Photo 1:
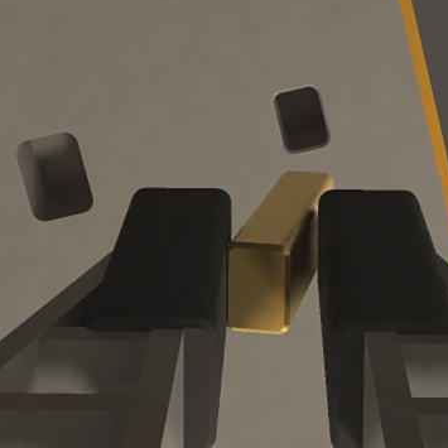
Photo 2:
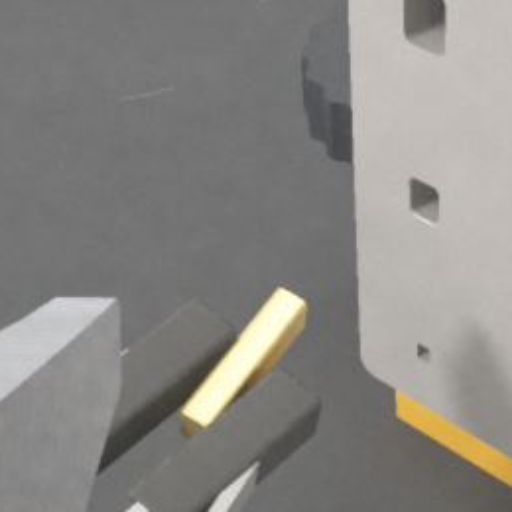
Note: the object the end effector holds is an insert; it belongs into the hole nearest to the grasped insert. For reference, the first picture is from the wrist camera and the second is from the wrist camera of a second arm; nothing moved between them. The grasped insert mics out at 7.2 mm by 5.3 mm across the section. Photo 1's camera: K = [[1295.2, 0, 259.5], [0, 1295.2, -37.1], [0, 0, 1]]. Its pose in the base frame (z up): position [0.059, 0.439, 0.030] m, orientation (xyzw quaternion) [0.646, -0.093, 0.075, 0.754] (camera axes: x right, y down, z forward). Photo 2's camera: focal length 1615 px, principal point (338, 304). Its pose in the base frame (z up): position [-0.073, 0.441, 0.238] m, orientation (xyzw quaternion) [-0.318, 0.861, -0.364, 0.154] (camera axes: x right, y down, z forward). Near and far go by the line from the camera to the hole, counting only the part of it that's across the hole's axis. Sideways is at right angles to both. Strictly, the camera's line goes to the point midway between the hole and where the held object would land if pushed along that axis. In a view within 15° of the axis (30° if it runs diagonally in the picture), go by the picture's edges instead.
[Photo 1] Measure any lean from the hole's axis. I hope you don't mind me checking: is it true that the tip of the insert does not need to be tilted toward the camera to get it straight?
No

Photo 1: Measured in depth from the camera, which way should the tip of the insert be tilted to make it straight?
Toward the camera

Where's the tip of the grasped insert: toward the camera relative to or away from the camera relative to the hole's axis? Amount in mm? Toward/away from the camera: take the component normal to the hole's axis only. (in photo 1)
0 mm

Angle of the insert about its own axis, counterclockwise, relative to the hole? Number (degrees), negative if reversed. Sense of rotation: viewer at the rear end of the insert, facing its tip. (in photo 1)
-14

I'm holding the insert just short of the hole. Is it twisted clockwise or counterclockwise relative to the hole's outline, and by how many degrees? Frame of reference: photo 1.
Clockwise, 14 degrees.

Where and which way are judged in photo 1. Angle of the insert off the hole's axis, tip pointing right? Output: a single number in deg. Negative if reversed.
+10

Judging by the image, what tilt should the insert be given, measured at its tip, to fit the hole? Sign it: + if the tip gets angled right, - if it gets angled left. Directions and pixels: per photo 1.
-10°
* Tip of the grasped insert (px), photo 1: (307, 207)
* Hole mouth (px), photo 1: (300, 119)
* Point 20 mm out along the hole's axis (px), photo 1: (305, 171)
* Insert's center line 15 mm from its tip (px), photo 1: (280, 250)
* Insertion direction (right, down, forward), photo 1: [0.01, -0.15, 0.99]
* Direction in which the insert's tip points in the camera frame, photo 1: [0.19, -0.07, 0.98]
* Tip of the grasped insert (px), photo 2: (292, 306)
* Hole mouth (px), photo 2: (424, 202)
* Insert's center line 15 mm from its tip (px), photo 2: (236, 377)
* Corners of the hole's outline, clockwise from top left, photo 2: (410, 176), (437, 190), (437, 227), (410, 213)
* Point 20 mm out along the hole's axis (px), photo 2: (341, 267)
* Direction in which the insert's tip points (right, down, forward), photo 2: [0.53, -0.68, 0.51]
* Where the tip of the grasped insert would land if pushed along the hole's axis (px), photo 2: (424, 202)
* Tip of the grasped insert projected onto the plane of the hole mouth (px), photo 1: (299, 120)
